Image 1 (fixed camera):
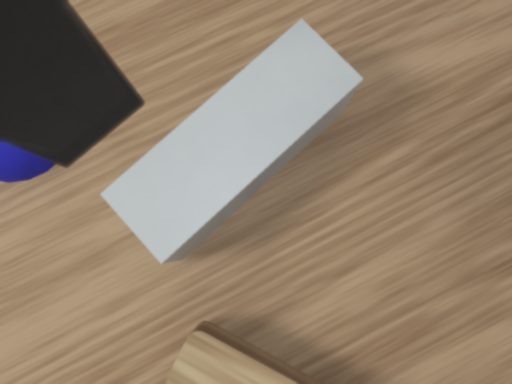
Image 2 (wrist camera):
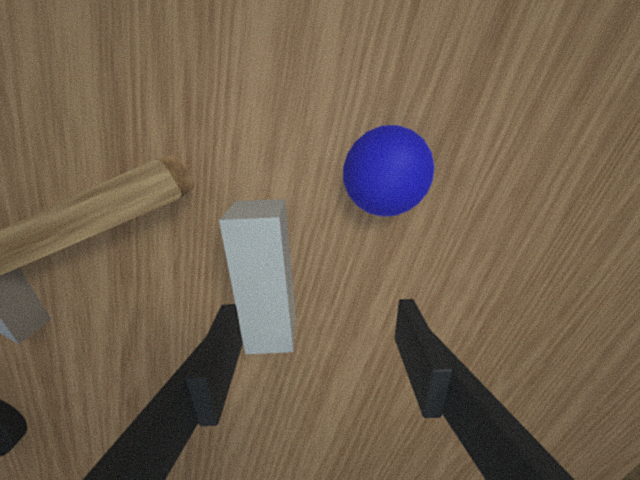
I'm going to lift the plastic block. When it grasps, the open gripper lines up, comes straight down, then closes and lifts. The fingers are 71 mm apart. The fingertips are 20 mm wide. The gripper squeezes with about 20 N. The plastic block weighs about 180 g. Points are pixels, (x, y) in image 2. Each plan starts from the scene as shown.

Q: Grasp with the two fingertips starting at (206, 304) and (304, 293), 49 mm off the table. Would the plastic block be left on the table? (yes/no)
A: yes

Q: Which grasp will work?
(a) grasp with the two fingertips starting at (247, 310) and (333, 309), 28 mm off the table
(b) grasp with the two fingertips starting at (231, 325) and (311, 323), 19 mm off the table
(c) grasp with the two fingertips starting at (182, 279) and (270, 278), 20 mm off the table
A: (b)
